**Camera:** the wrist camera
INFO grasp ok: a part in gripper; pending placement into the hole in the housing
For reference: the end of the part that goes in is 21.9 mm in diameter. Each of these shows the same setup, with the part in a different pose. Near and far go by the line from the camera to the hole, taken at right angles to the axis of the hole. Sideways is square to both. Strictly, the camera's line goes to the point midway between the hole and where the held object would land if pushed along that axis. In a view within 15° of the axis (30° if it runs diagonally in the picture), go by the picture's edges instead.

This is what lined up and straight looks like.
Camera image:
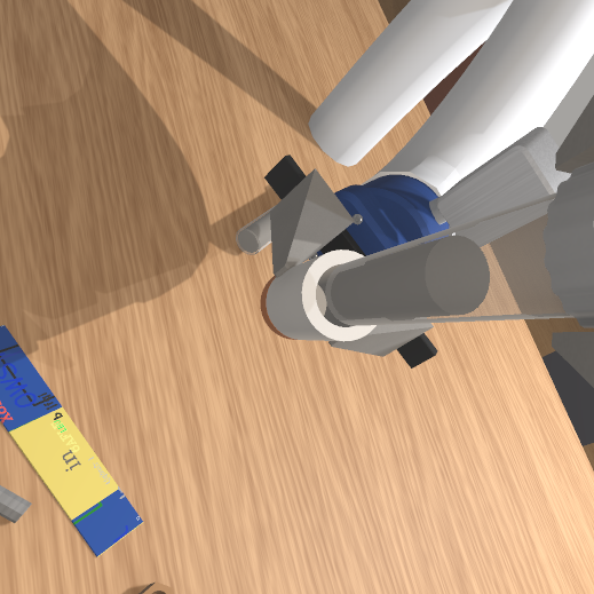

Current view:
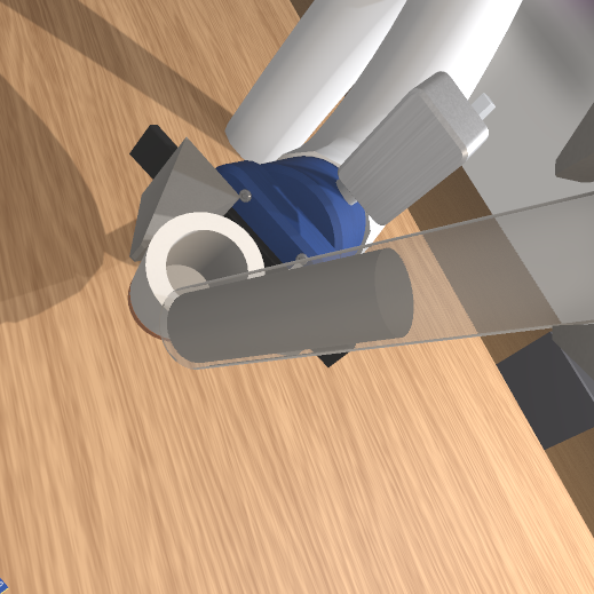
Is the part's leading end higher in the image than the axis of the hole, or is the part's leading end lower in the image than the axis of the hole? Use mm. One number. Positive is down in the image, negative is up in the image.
17.6

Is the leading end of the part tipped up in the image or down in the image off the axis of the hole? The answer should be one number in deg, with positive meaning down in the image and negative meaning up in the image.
4.2
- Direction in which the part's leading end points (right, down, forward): [-0.88, 0.11, 0.47]
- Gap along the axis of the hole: 6.2 mm

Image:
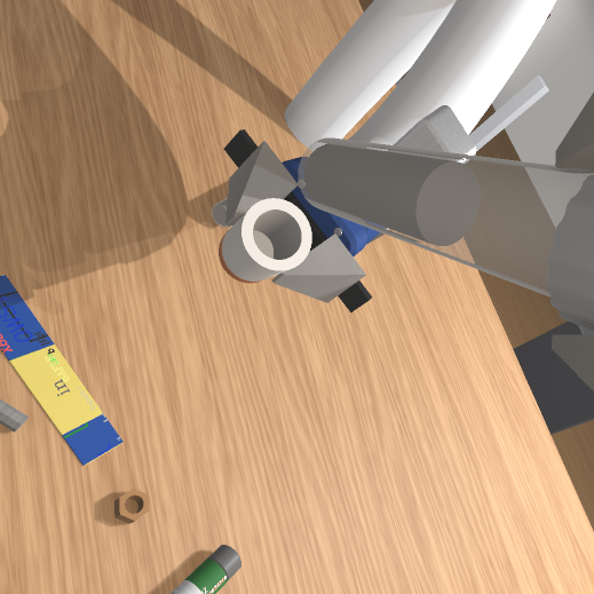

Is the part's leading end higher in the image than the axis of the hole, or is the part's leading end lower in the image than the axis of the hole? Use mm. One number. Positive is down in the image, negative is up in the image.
-5.7

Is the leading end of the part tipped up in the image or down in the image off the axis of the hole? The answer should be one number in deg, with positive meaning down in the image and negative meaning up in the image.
-21.5
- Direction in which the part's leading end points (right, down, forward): [-0.52, -0.38, 0.76]
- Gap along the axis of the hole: 70.8 mm

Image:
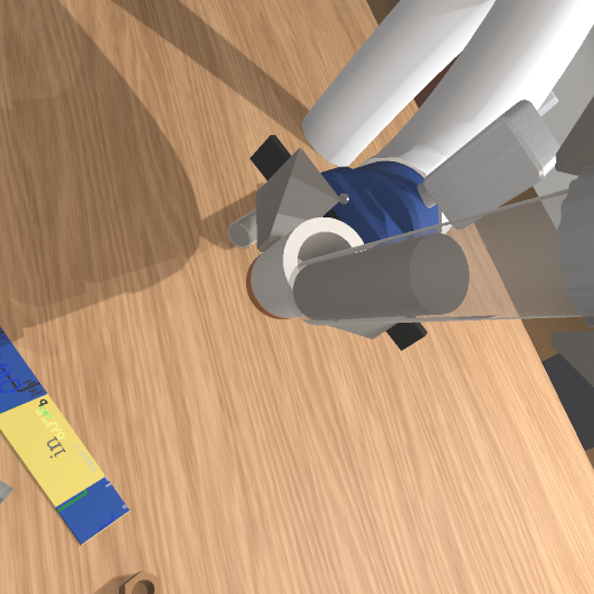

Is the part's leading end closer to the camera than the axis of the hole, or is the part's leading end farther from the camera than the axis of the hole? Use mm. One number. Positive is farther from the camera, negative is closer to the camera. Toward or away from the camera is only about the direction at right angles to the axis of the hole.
-11.5

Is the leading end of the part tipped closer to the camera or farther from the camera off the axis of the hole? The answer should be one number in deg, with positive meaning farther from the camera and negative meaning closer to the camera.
-7.5
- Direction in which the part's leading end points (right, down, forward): [-0.57, -0.01, 0.82]
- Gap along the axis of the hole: 8.6 mm

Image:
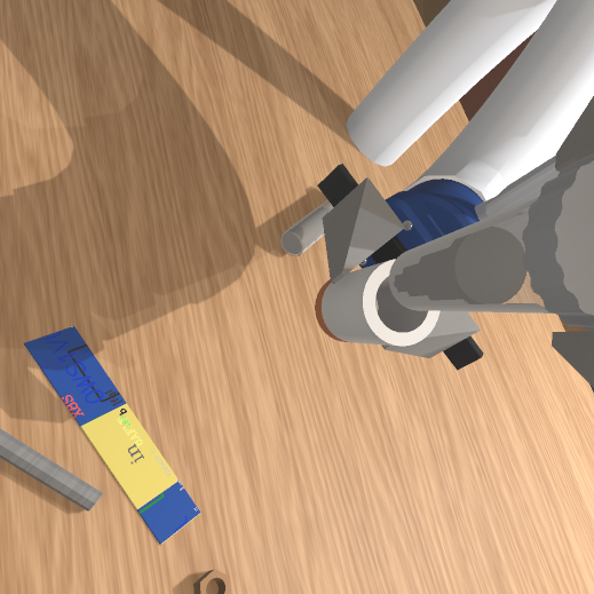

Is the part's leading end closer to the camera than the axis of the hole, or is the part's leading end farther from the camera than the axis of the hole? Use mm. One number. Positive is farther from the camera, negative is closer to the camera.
2.7

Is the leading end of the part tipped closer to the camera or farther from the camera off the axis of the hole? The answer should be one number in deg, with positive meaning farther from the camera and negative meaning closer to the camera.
12.0
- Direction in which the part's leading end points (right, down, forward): [-0.19, -0.07, 0.98]
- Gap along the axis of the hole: 8.8 mm
